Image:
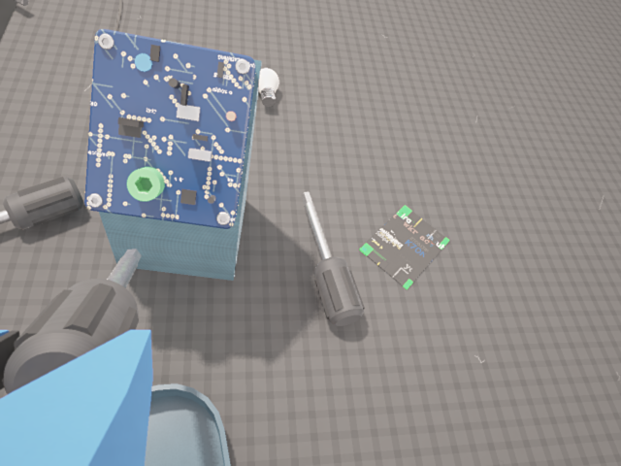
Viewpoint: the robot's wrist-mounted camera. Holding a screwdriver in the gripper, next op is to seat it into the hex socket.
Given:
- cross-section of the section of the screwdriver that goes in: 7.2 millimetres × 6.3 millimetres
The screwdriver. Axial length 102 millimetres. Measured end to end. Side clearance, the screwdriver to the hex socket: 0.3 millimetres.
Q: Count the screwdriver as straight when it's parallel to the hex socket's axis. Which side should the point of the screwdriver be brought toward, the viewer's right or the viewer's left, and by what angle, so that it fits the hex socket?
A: The viewer's right, 6°
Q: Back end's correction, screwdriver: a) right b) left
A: b
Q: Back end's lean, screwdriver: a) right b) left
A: a
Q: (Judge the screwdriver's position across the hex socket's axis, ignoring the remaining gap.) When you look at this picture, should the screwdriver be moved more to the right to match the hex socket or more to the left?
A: right
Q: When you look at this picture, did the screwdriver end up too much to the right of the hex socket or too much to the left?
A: left
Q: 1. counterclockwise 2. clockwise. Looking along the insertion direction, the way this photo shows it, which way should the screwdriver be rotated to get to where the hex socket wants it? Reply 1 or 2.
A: 2
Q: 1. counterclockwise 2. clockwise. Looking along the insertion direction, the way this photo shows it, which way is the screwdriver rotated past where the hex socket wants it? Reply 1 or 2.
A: 1
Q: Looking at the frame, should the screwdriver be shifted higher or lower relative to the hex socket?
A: Higher
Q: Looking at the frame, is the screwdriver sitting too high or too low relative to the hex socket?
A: Too low
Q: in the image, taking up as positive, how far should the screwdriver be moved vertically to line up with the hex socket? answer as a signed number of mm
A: +29.3 mm
